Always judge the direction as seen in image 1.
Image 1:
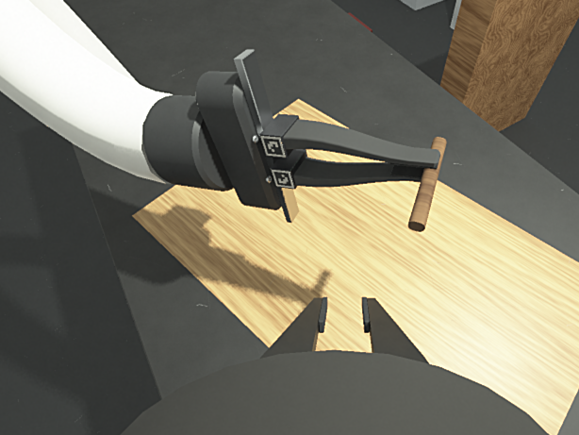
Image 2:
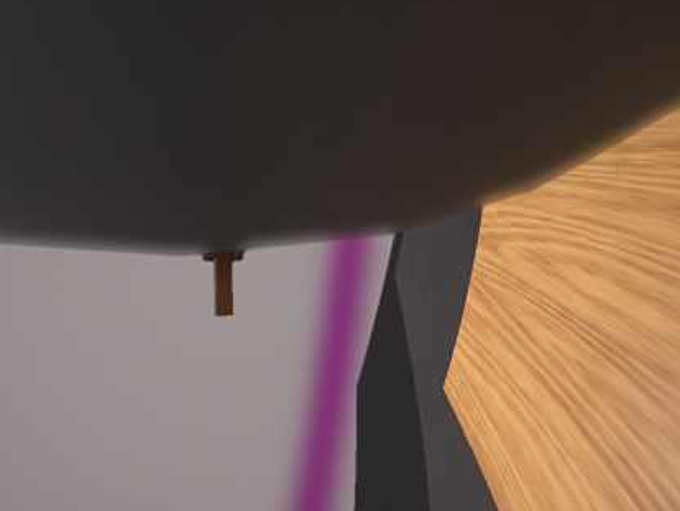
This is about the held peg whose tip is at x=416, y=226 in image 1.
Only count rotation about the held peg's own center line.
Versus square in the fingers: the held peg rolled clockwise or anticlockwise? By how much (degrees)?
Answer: Clockwise, 9°
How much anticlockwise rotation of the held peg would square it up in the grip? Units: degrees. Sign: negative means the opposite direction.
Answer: 9
